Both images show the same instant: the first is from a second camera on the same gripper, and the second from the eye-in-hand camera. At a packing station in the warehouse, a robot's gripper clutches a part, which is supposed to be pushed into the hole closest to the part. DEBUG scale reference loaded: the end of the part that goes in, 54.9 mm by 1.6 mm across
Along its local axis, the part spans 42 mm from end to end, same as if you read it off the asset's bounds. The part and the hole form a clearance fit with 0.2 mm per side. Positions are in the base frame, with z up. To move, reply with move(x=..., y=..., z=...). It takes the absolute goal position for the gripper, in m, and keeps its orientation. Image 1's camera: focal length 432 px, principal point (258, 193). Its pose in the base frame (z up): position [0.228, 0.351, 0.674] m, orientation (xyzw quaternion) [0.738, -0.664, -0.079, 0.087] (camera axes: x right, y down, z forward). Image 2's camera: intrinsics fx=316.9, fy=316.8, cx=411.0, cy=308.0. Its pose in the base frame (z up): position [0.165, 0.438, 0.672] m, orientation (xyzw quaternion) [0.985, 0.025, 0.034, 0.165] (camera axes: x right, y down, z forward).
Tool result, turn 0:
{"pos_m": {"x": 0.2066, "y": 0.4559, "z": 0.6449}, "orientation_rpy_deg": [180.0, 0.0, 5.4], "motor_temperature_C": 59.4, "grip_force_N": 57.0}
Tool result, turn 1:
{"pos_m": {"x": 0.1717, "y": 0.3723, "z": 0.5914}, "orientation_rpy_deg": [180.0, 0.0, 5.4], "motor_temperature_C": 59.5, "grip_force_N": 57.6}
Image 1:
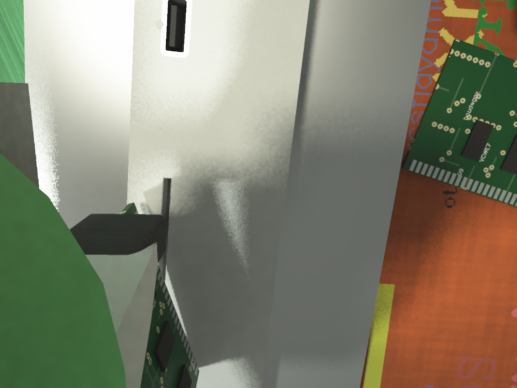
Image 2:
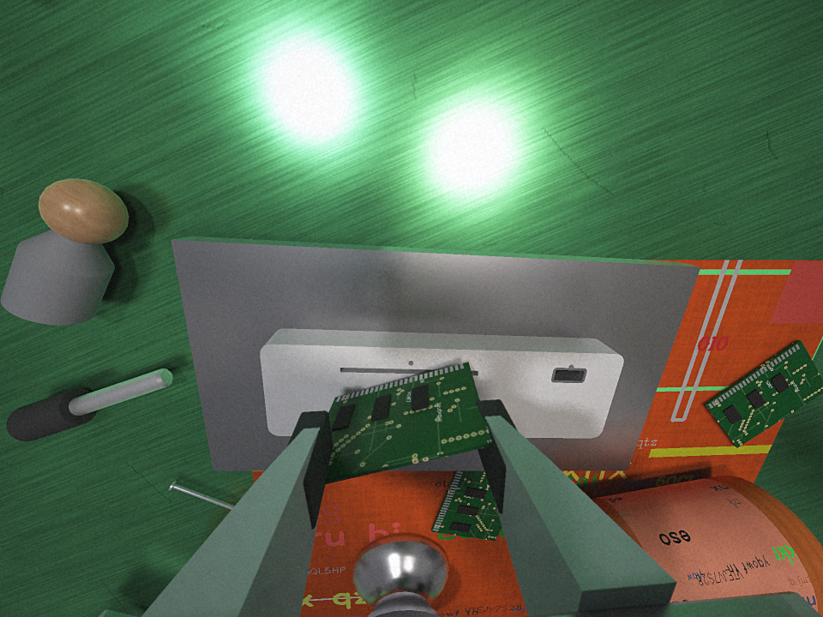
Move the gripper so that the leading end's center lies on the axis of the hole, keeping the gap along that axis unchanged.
move(x=0.1755, y=0.3746, z=0.5914)

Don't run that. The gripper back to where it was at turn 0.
move(x=0.2066, y=0.4559, z=0.6449)
